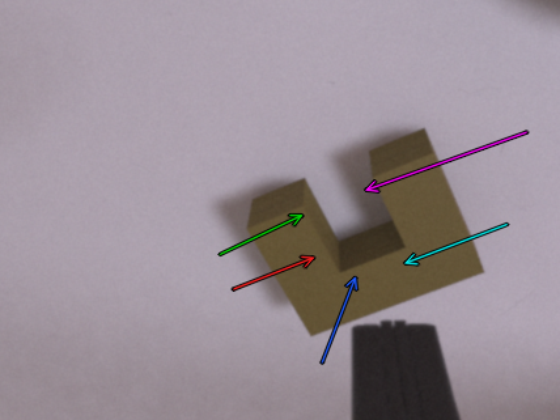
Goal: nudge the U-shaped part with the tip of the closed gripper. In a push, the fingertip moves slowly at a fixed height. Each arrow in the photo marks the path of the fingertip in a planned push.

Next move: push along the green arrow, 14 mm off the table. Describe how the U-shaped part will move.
It slides, and turns clockwise by about 20° (seen from above).
